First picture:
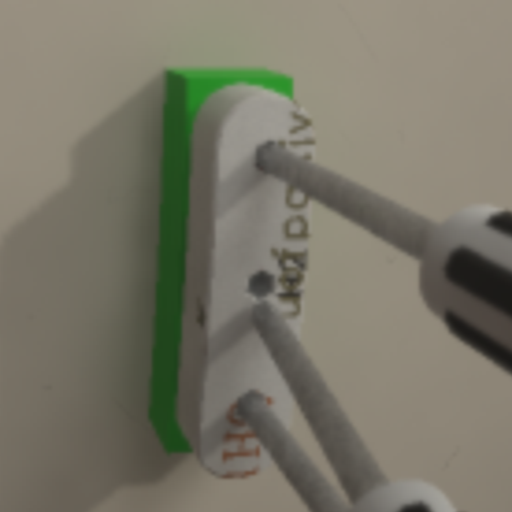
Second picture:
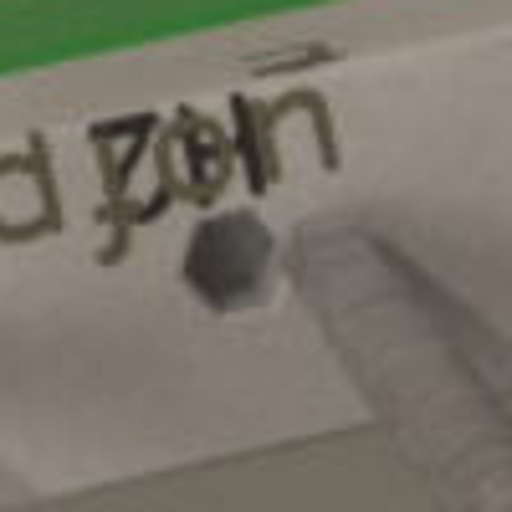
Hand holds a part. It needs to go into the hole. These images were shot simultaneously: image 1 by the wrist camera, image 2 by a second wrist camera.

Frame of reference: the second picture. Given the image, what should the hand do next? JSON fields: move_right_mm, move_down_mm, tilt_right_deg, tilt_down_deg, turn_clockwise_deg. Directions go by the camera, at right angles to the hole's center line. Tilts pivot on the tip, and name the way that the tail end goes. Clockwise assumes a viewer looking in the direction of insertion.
{"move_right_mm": -5.1, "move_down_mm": 1.2, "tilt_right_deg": -2, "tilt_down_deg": -7, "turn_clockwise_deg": 1}
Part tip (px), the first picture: (263, 312)
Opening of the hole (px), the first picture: (261, 286)
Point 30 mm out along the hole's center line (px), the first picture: (313, 335)
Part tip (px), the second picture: (325, 252)
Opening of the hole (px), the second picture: (237, 265)
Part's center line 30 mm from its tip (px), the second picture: (479, 468)
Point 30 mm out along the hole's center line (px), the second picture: (355, 408)
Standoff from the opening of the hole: 2 mm
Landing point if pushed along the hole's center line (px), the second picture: (317, 244)
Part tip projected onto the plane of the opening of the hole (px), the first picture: (259, 308)
